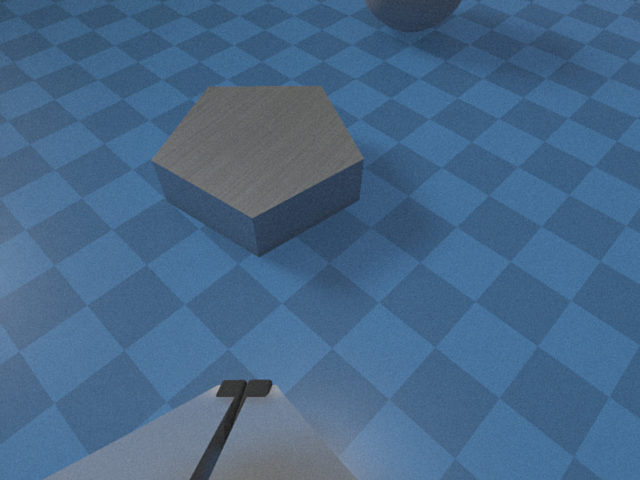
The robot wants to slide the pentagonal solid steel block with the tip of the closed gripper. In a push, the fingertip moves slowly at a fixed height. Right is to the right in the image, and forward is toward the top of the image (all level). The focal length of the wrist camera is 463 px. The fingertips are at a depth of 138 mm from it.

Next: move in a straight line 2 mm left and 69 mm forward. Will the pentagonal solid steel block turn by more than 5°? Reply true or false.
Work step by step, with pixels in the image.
The push goes from (247, 390) to (260, 215).
In the image, it goes mostly up.
The center of mass is at (262, 158). Projected to the push's height, it's at (263, 165).
The push's line passes through the center of mass.
Pushing up, through the center of mass, slides it with almost no turn.
Answer: false

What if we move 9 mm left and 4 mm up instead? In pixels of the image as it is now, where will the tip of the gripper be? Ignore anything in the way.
(214, 386)

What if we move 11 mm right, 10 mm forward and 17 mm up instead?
(282, 334)

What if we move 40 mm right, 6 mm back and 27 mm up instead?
(394, 375)
